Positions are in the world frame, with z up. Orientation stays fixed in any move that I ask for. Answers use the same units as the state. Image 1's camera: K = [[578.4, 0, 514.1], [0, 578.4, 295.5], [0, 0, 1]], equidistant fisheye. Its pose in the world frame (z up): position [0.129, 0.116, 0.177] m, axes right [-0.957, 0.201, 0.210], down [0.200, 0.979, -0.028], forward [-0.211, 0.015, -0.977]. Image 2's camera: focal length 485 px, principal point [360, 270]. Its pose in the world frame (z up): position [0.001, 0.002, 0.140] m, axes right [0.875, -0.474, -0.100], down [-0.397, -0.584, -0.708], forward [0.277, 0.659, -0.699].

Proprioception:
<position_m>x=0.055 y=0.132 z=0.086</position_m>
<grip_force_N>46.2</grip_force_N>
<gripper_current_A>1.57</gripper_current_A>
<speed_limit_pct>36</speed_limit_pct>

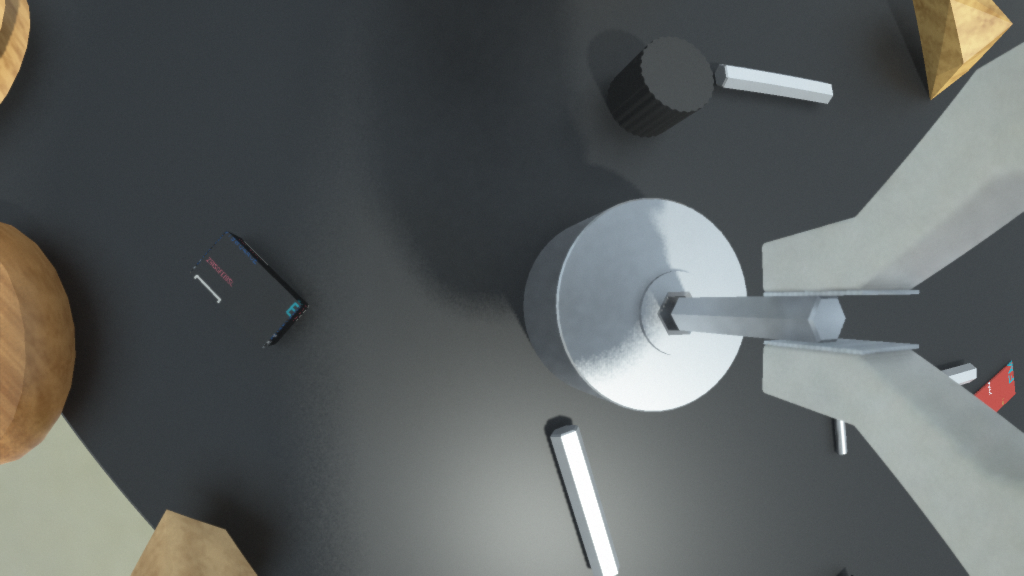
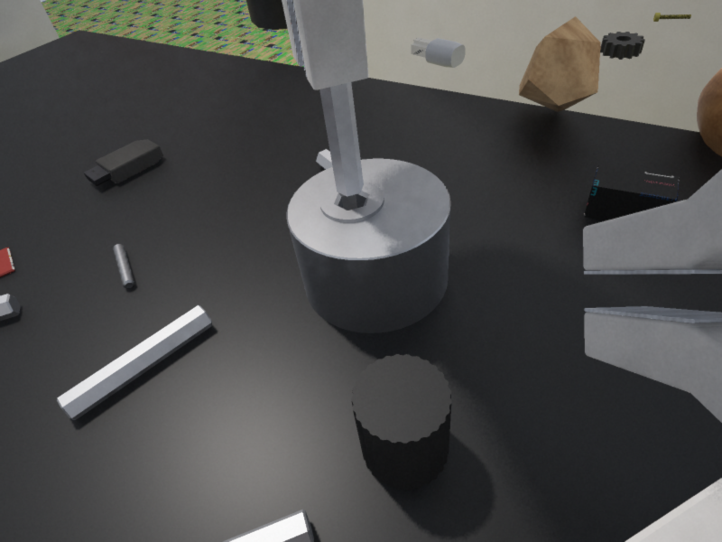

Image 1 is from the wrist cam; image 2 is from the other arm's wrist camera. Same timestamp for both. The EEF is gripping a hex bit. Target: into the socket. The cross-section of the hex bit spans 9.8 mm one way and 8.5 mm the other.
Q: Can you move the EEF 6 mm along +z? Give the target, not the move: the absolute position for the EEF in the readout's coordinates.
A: x=0.055 y=0.132 z=0.092
